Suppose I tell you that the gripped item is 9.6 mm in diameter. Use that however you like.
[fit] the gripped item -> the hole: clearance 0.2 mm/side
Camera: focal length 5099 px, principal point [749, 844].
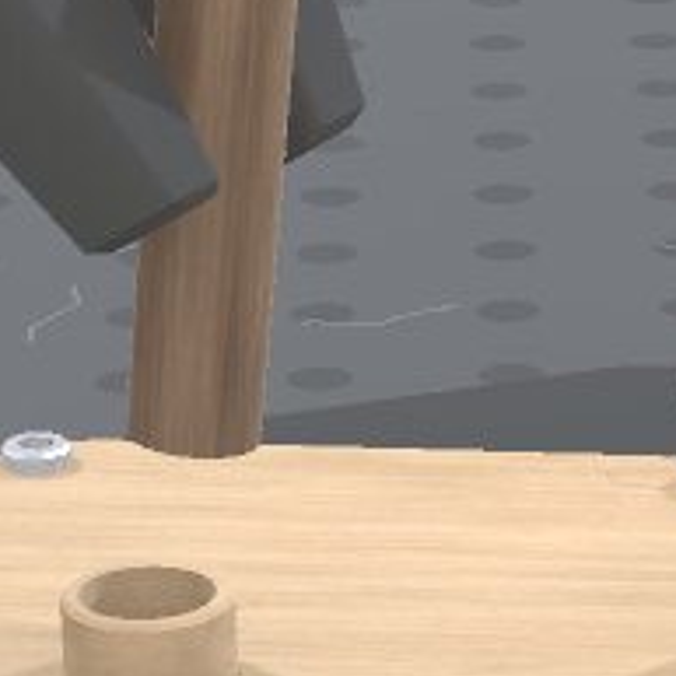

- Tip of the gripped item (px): [193, 436]
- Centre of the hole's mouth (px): [147, 592]
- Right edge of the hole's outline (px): [216, 589]
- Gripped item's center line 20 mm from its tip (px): [214, 163]
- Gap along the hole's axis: 12.1 mm
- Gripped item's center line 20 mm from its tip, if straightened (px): [180, 165]
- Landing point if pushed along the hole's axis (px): [200, 593]
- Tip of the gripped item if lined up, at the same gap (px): [139, 435]

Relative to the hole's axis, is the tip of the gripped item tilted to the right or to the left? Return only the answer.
Left

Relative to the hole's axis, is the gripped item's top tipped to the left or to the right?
Right

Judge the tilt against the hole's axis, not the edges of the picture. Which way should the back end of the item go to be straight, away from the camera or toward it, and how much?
Toward the camera, 2 degrees.

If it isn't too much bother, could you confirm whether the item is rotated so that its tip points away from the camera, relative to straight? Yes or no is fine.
No
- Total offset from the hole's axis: 3.8 mm
